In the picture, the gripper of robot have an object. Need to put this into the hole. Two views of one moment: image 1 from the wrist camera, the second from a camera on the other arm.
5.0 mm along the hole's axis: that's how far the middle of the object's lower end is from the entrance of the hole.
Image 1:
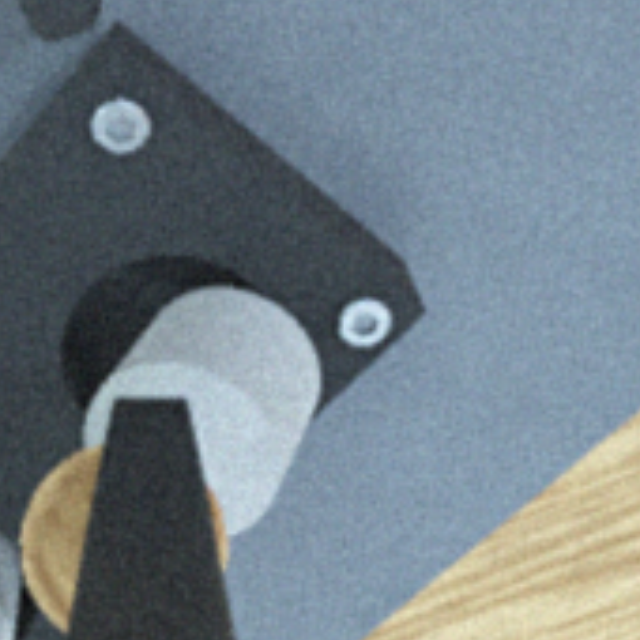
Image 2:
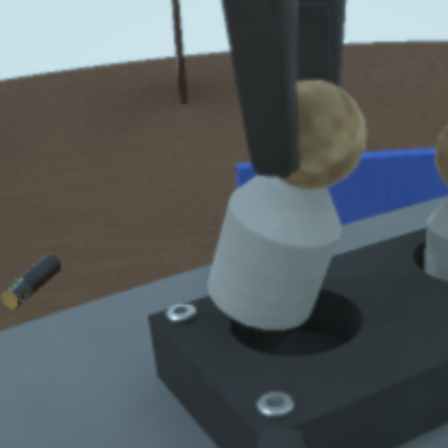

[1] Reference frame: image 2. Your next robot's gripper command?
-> Swing the object's back end 17° left and 8° away from the camera, pivoting on its leading end. Shift the object 7.0 mm right. Then slide it straight in.
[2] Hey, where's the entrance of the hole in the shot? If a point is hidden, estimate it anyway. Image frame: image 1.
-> (171, 356)
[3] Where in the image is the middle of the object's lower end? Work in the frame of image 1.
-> (231, 369)
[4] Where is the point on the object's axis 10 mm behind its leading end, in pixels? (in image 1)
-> (207, 409)
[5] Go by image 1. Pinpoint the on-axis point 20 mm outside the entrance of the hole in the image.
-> (173, 446)
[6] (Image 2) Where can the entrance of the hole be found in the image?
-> (295, 319)
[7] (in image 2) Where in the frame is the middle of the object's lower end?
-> (259, 296)
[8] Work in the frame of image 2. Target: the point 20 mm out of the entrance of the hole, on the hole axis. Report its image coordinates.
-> (292, 228)
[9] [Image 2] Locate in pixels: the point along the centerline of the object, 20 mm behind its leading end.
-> (286, 213)
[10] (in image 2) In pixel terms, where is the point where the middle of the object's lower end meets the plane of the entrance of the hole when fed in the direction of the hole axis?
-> (261, 317)
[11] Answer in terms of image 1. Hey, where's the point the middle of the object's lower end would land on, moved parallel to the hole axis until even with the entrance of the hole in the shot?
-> (229, 349)
